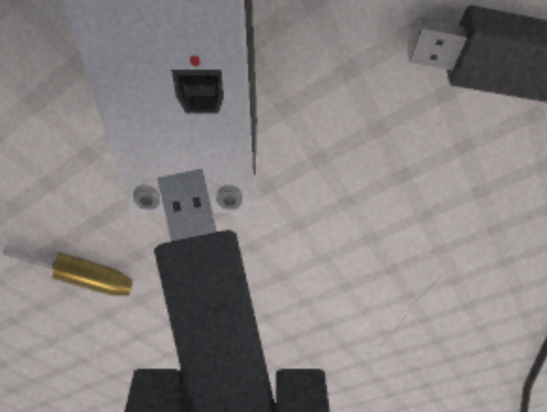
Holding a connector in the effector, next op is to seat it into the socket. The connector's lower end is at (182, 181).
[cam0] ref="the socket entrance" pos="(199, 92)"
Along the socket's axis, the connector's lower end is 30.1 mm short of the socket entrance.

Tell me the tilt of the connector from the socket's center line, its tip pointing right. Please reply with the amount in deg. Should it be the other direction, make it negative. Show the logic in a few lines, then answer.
Tip at (182, 181)
30 mm back along its center line: (219, 345)
If it were straight, that would be at (166, 318)
The difference has a component of 59.2 px right
At about 6.12 px/mm, that's 59.2 / 6.12 = 9.7 mm
Its back end leans asin(9.7 / 30) = 19° that way, so its tip points left
Final answer: -19
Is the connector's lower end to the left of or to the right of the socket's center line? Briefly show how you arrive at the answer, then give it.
Tip at (182, 181), socket at (199, 92)
Gap along the axis ≈ 30.1 mm
Pushed straight in, it lands at (194, 78)
Its miss has a component of 6.4 px left
Scale that way ≈ 4.99 px/mm
Offset = 6.4 / 4.99 = 1.3 mm
Final answer: left
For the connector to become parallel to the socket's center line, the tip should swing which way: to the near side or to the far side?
far side
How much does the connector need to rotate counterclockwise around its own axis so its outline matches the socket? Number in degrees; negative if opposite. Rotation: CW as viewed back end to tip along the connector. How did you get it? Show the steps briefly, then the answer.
Across its tip, its midline runs from (160, 185) to (204, 177)
Matched to the socket, that would run from (160, 185) to (204, 177)
So it's rolled about 0°
Final answer: 0
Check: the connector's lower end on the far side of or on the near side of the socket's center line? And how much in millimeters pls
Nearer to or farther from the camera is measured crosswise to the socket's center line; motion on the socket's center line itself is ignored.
2.8 mm to the near side
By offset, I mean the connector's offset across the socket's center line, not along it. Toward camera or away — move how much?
2.8 mm away from the camera.
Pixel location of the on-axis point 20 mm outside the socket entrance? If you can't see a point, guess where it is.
(192, 157)
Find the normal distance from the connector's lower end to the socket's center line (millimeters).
3.0
